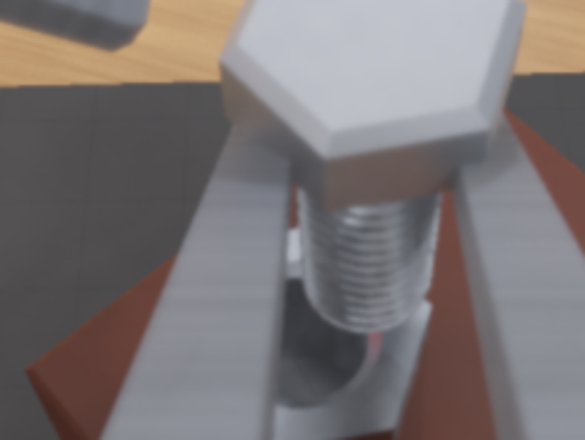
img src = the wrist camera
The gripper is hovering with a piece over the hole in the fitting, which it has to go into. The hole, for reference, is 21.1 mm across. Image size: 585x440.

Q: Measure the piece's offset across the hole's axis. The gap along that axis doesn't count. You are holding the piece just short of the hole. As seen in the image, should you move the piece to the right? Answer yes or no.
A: No
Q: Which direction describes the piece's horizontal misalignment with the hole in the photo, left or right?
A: Right
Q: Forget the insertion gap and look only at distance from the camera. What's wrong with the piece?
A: Too far from the camera.
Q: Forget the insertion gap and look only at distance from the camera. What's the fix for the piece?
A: Move it toward the camera.
